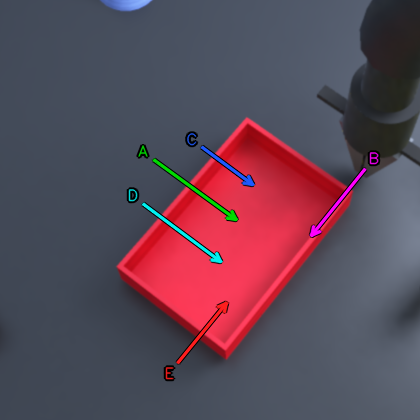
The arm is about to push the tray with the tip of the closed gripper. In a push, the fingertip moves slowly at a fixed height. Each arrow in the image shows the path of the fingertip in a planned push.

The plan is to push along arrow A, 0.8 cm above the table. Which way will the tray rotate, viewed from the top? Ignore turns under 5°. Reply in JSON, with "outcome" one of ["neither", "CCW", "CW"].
{"outcome": "CW"}
